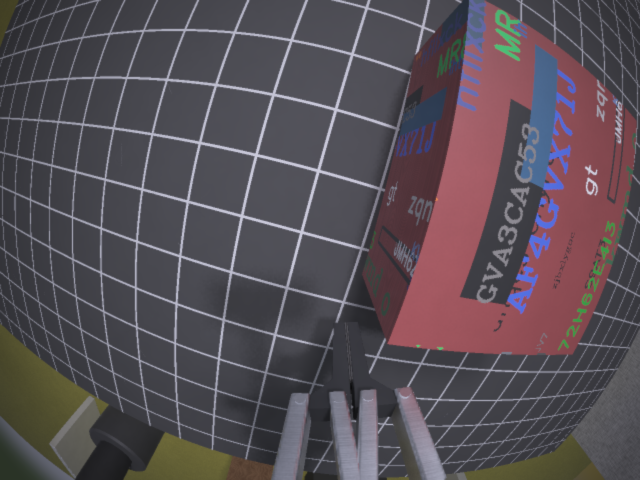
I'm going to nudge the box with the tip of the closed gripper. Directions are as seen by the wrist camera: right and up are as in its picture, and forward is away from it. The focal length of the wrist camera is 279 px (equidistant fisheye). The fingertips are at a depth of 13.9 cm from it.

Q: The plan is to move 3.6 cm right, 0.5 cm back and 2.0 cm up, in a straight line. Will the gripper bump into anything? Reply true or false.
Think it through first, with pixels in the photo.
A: Path of the gripper's tip: [345, 331] to [417, 294]
Height above the table: 3.5 cm to 3.5 cm
After 1.9 cm, a finger hits the box at [391, 304].
Answer: true

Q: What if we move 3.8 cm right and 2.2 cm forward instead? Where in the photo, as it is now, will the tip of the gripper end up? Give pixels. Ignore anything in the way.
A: [404, 317]

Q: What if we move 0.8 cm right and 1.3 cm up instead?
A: [360, 307]
